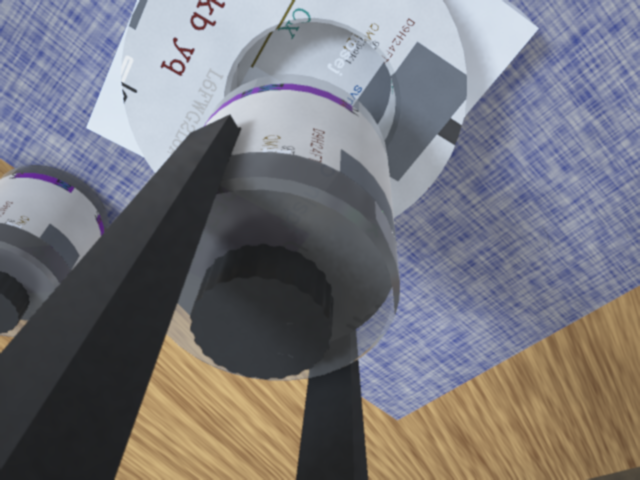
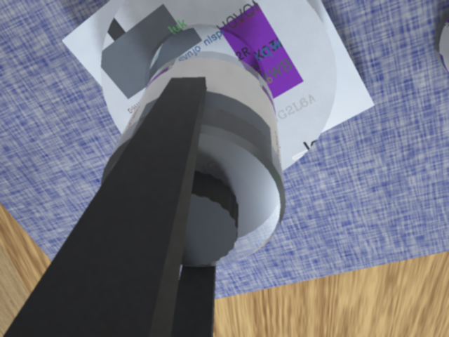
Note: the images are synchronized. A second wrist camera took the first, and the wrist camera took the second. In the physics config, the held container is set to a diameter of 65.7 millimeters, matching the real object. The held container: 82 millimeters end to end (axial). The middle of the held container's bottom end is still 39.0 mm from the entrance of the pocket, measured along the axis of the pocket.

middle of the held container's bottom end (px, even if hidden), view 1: (293, 164)
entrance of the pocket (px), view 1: (312, 109)
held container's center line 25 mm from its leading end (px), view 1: (285, 201)
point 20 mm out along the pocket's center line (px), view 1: (310, 131)
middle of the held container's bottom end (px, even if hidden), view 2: (209, 114)
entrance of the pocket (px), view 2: (205, 87)
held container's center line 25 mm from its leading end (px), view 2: (204, 140)
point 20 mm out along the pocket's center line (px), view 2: (200, 100)
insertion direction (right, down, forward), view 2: [0.07, -0.55, 0.83]
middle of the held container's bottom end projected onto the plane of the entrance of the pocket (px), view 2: (215, 85)
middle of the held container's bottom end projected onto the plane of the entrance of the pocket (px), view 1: (298, 117)
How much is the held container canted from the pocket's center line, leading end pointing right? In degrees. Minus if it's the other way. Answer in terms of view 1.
1.9
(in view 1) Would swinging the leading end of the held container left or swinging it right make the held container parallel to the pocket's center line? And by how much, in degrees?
1.9 deg left
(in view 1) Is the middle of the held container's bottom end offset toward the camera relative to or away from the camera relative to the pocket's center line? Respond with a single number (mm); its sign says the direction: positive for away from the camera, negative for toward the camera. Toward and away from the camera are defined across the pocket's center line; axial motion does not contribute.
4.1
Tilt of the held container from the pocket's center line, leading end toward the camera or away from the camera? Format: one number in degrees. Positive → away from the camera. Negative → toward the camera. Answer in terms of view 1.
1.2
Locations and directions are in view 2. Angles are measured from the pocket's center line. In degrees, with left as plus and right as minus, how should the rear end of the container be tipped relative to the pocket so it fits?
+1.6°
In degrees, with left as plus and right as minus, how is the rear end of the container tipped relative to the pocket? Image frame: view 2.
-1.6°
